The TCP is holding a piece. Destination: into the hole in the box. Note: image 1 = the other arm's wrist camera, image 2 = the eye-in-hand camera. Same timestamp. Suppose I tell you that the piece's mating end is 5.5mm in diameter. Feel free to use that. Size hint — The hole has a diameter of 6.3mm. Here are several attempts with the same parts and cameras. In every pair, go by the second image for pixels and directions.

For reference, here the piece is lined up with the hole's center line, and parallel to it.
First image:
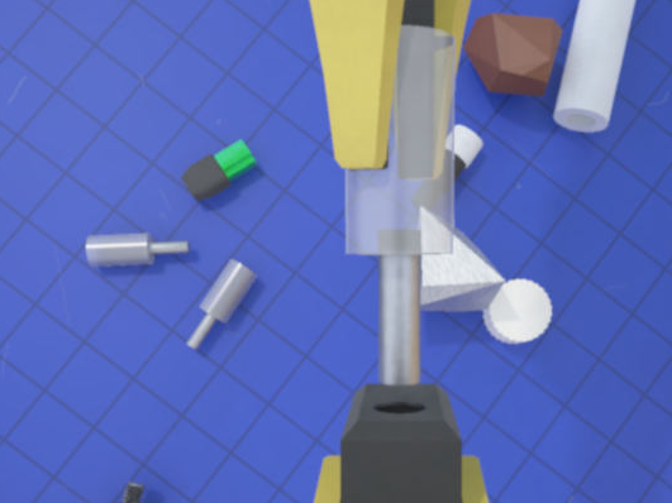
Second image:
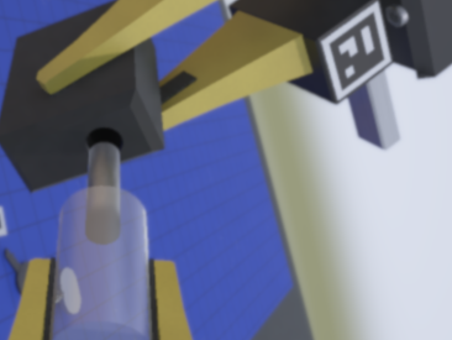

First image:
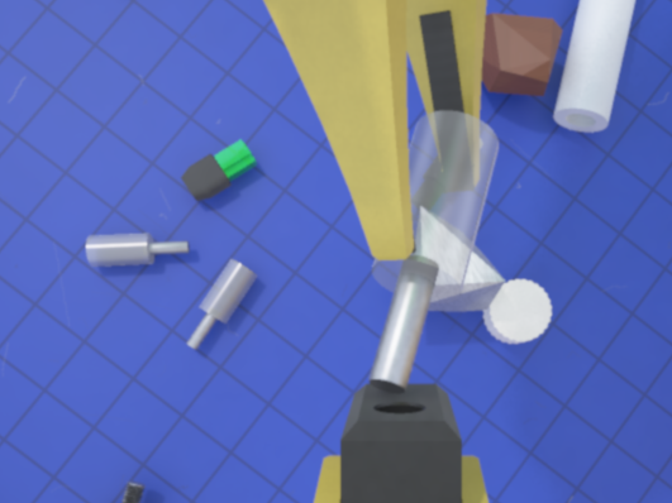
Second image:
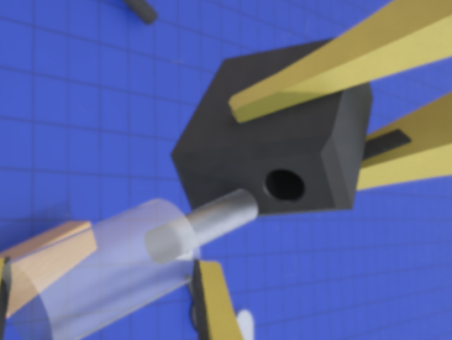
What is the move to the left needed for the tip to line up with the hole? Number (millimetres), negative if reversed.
-4.8
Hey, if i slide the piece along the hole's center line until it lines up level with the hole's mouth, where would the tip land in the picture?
(248, 198)

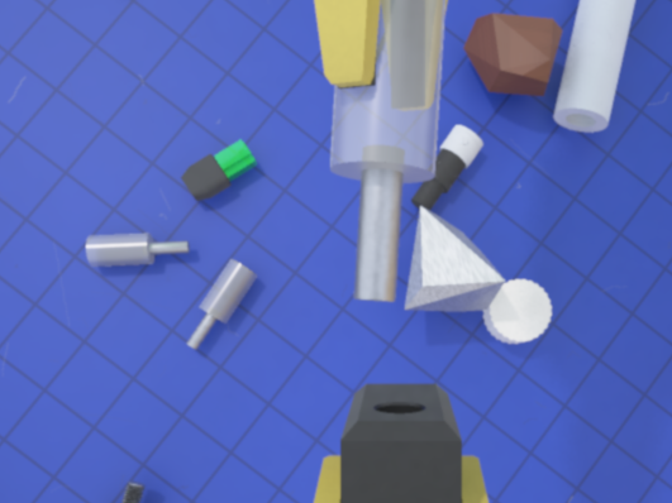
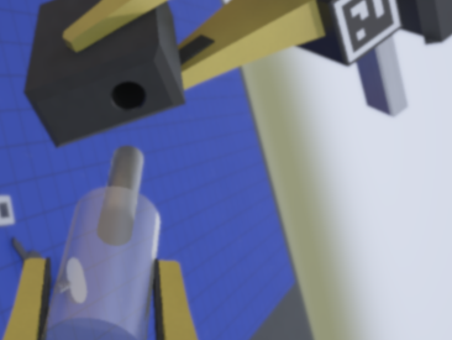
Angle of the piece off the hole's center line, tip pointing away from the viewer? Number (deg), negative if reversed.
1
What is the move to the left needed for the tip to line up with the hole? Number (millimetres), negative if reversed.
-0.3
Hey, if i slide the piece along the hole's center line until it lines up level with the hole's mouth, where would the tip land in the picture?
(127, 112)

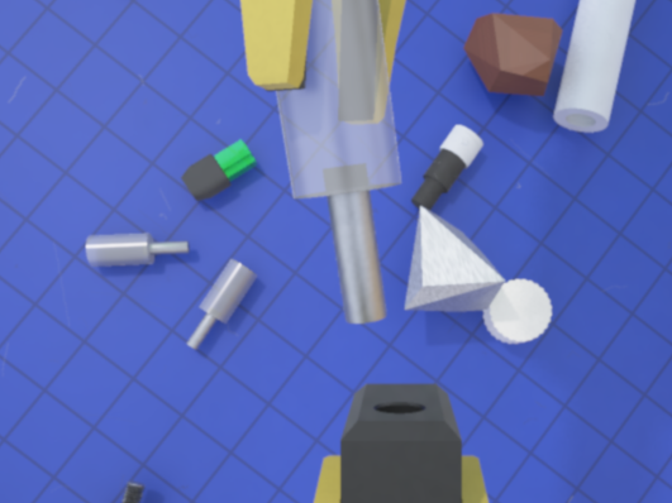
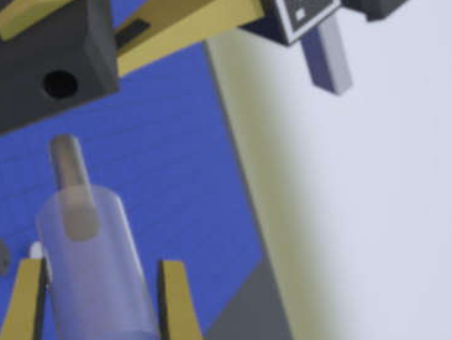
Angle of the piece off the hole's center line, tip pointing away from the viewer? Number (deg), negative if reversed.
-4
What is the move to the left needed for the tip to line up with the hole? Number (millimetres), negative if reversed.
0.6
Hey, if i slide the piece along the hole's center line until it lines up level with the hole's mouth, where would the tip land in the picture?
(62, 106)

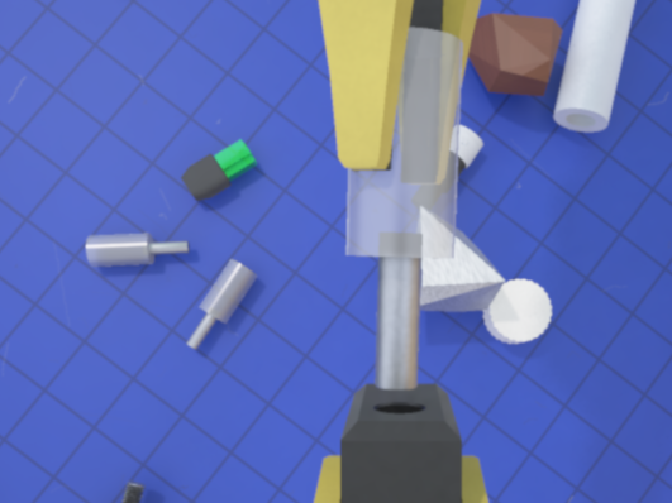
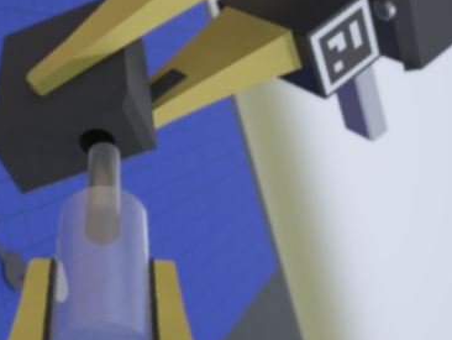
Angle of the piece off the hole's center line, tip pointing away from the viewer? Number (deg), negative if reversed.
1
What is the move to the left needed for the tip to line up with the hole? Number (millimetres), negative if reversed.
1.3
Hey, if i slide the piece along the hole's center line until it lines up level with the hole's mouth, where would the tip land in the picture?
(103, 143)

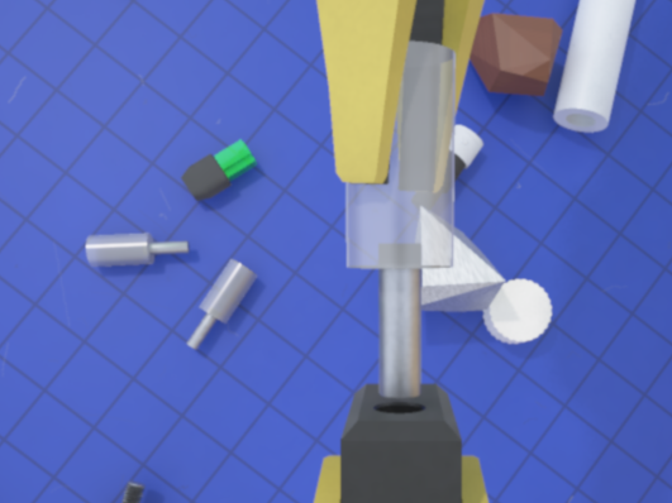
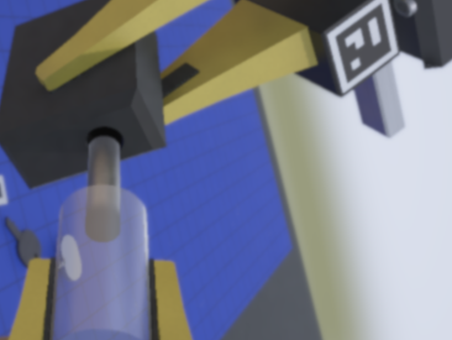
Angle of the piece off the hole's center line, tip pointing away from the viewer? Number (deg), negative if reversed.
0
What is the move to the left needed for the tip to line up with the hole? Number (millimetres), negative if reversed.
-0.1
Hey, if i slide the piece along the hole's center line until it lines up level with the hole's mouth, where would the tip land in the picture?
(104, 141)
